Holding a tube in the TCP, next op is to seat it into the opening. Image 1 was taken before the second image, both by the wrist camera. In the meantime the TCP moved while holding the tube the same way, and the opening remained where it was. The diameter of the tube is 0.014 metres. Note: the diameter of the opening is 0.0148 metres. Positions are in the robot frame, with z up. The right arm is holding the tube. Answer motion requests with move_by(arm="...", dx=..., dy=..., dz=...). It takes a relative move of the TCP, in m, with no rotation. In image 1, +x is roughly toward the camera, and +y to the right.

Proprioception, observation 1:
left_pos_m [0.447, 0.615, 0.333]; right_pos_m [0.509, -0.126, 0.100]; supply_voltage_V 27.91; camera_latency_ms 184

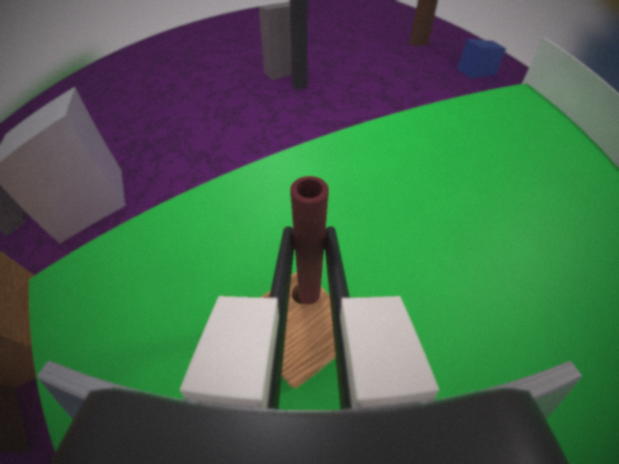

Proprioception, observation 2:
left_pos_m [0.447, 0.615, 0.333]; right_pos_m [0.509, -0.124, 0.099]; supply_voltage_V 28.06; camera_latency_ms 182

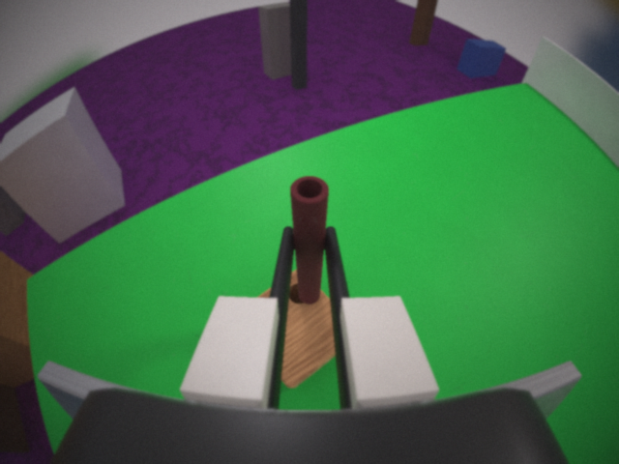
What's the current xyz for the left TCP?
[0.447, 0.615, 0.333]
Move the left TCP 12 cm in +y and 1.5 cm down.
move_by(arm="left", dx=0.000, dy=0.120, dz=-0.015)
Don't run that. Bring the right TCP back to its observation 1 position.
move_by(arm="right", dx=0.000, dy=-0.002, dz=0.001)
